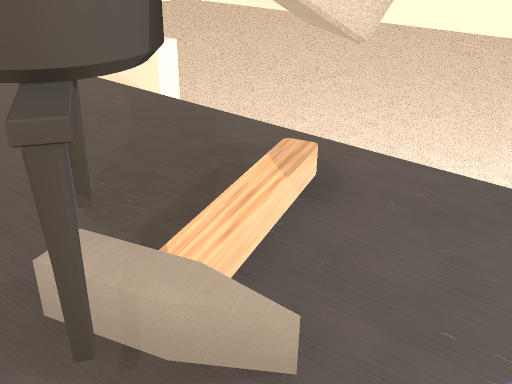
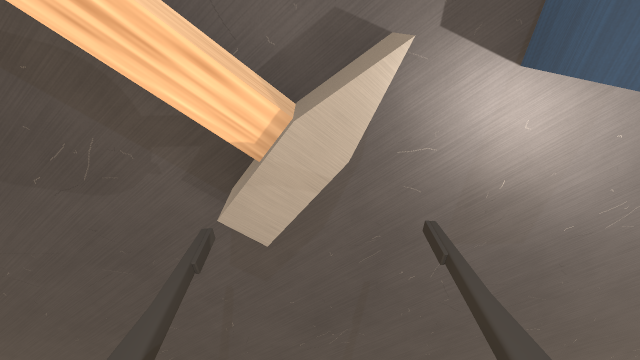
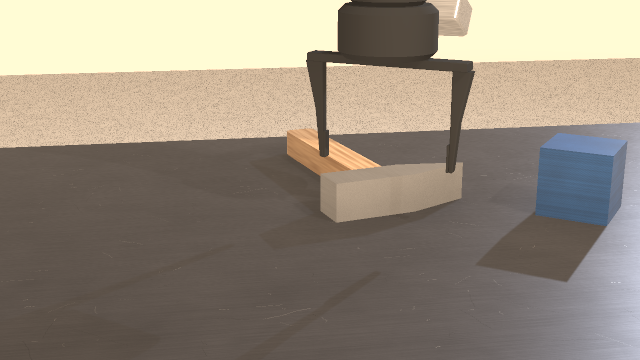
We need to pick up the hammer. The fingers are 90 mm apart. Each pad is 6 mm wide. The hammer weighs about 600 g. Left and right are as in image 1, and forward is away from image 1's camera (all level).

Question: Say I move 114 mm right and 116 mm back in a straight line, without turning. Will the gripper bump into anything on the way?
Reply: Yes
